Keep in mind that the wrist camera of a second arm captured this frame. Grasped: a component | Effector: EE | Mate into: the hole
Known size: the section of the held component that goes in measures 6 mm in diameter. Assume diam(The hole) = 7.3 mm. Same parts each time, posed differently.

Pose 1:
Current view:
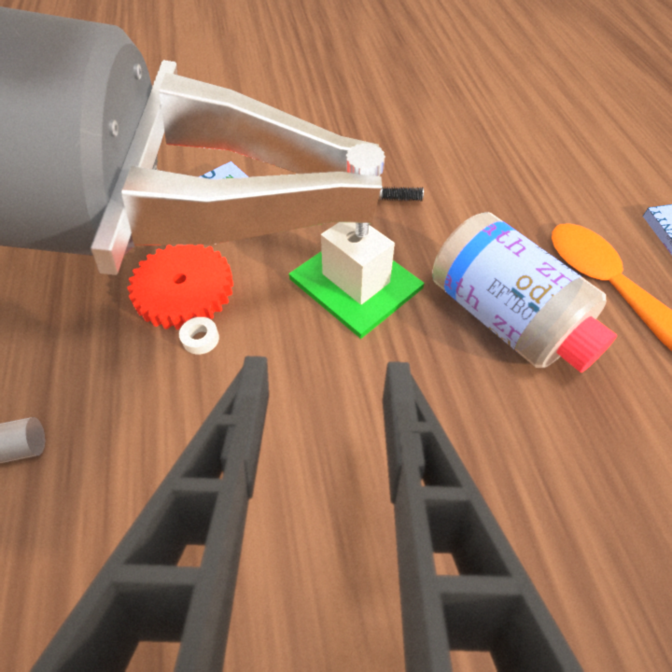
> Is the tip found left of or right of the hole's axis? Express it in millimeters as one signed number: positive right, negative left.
+3.3

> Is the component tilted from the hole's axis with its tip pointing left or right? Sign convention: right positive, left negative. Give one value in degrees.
0.0
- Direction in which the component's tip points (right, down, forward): [0.01, 0.51, 0.86]

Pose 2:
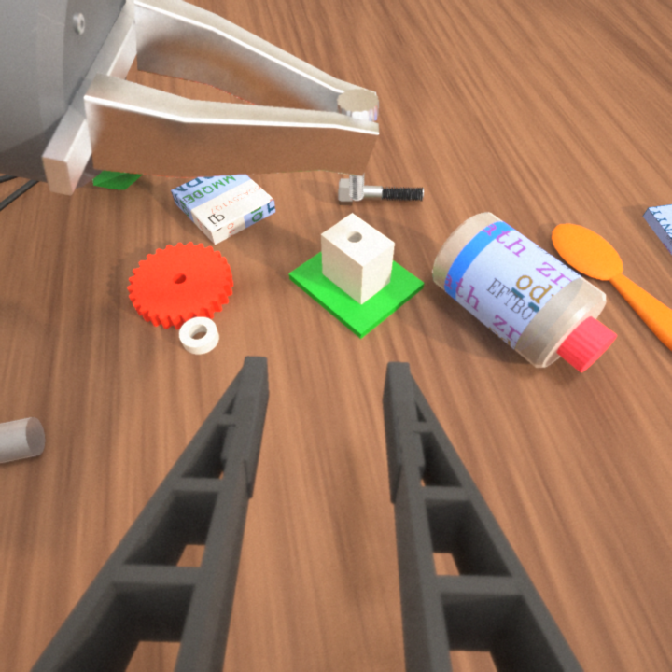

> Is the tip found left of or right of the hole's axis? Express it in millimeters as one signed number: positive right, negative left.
+0.5

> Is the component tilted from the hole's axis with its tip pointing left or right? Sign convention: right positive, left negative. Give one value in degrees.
+0.7
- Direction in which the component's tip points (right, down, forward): [0.02, 0.55, 0.83]

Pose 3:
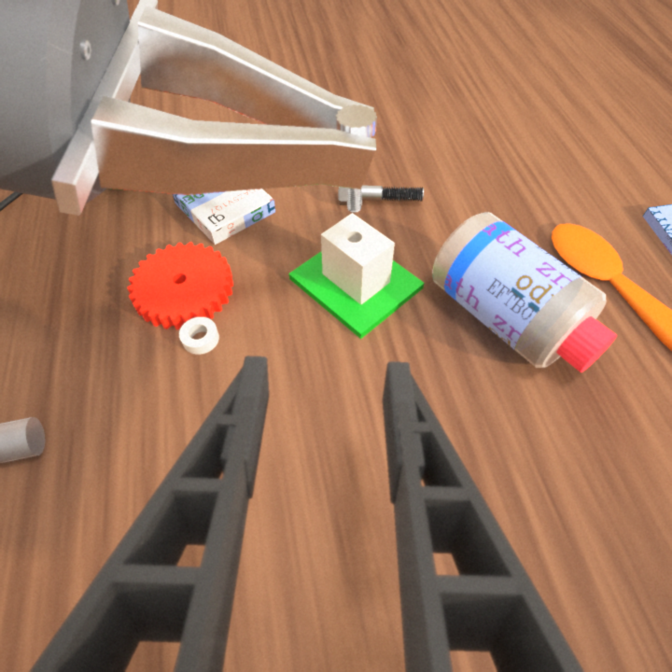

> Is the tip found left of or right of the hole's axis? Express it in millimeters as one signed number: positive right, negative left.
-0.4

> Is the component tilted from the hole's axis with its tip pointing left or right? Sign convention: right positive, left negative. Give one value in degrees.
+0.1
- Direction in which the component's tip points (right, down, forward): [0.01, 0.56, 0.83]

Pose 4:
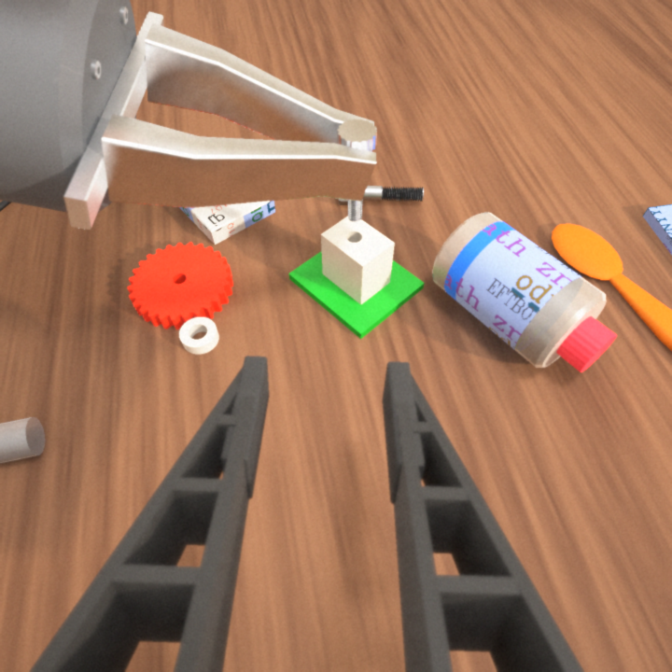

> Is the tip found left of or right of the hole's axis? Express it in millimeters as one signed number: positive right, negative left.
0.0

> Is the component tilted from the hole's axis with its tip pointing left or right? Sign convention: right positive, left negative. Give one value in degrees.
0.0
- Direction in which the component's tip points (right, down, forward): [0.01, 0.56, 0.83]

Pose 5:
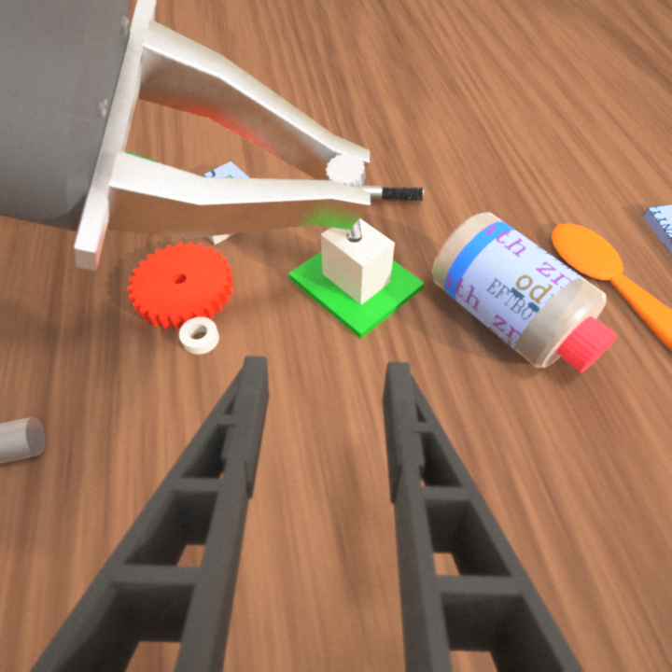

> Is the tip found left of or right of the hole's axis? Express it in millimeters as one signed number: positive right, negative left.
+0.3

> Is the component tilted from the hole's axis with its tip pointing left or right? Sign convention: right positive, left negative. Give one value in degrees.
+6.1
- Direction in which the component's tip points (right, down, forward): [0.12, 0.40, 0.91]

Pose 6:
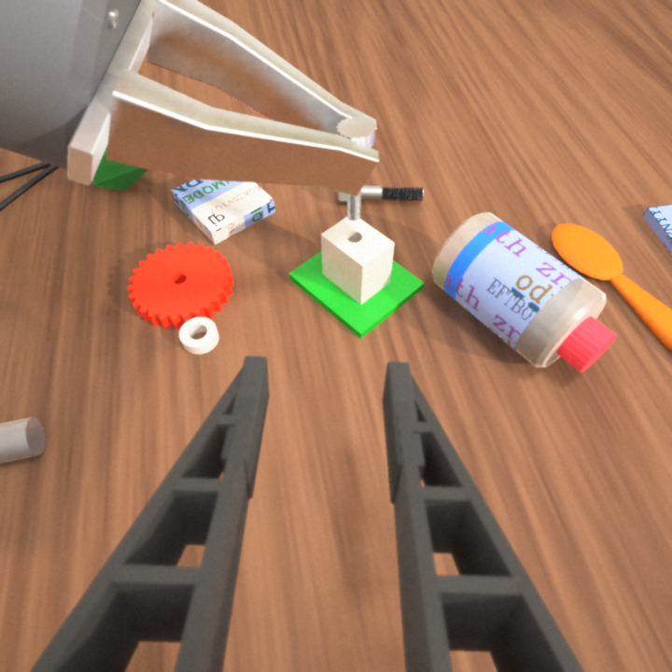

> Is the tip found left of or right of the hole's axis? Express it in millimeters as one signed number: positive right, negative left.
-0.4

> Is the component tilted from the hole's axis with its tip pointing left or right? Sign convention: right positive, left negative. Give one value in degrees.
+0.1
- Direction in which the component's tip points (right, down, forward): [0.01, 0.60, 0.80]

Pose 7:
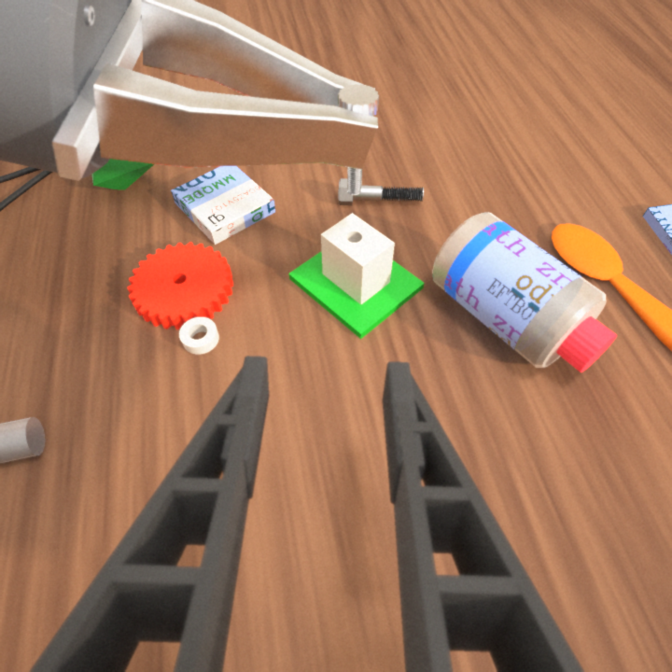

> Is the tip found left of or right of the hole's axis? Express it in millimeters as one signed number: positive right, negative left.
-0.7

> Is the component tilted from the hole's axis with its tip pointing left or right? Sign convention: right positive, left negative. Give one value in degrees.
-1.0
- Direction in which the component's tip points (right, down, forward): [-0.01, 0.58, 0.81]

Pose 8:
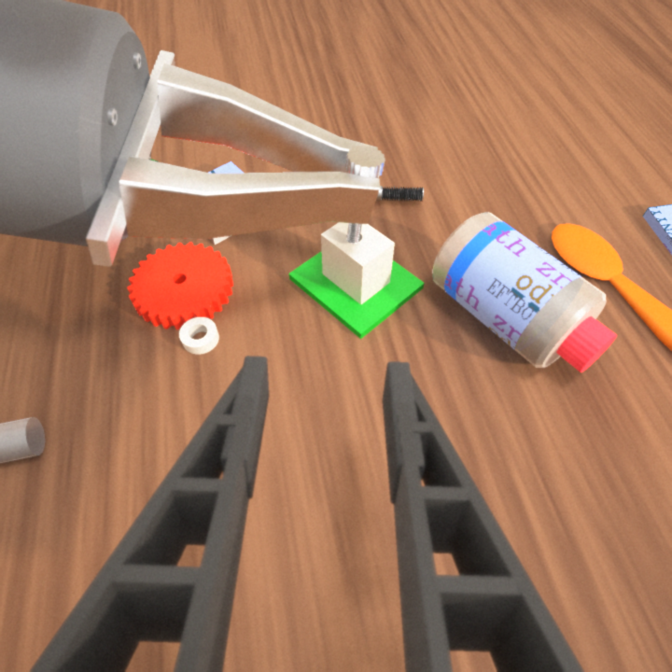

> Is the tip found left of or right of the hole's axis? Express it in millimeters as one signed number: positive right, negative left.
-0.6

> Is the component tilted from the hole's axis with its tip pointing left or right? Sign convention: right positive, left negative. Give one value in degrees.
-5.8
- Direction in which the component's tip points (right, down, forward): [-0.10, 0.60, 0.80]
